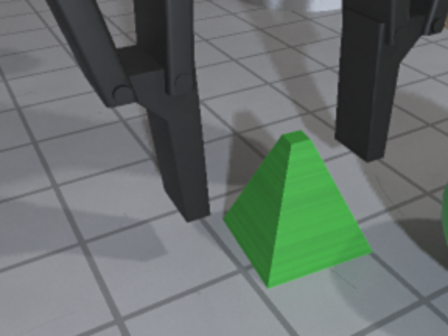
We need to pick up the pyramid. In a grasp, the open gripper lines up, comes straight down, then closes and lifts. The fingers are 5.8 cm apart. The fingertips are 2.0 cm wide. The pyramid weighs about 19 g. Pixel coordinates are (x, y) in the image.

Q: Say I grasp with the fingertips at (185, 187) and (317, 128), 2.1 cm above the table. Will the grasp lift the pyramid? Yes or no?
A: No
